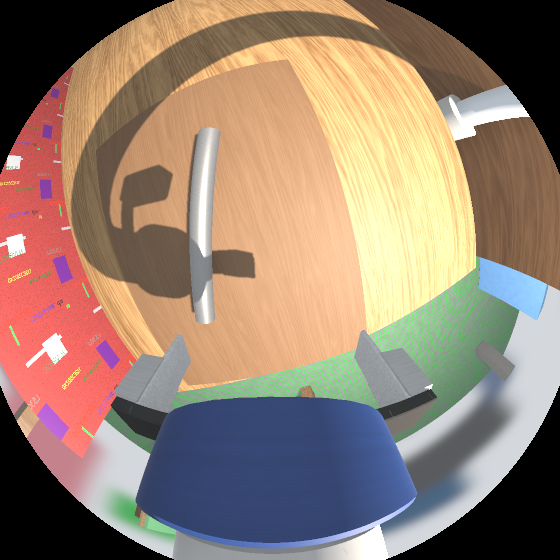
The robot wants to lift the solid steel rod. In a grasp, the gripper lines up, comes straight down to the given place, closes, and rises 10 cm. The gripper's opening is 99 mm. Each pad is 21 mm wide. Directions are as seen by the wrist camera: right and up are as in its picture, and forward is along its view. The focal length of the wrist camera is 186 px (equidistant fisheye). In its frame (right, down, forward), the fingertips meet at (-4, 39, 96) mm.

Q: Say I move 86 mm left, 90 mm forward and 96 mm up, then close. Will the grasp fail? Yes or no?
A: No

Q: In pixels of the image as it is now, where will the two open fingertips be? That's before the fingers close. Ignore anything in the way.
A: (161, 232) and (241, 225)

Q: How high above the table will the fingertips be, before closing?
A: 7 mm
